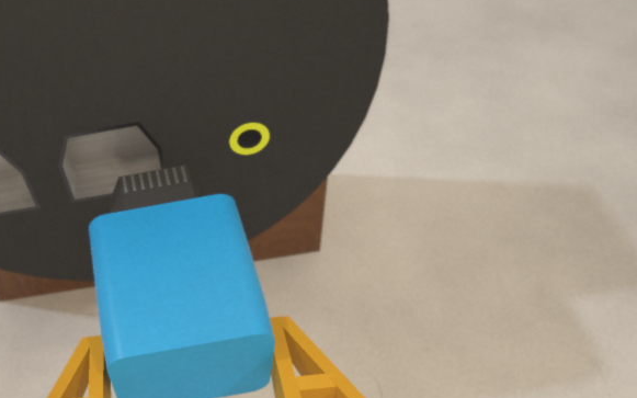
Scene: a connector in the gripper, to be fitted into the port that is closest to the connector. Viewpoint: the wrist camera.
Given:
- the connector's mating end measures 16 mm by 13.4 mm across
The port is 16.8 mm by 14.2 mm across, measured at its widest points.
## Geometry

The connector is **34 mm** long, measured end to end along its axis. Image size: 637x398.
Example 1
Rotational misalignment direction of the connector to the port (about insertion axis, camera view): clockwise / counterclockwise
clockwise
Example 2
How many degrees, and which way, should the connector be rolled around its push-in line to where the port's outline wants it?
3° counterclockwise.
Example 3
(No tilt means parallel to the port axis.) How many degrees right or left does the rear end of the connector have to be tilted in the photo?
4° left.
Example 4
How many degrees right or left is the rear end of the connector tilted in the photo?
4° right.
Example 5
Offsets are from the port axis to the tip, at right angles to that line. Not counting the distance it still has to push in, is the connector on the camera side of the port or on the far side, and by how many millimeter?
On the far side, 2 mm.
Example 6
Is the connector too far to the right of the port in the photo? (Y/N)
Y
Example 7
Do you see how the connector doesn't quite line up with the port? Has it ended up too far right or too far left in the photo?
It's ended up too far right.
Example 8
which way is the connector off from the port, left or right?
right
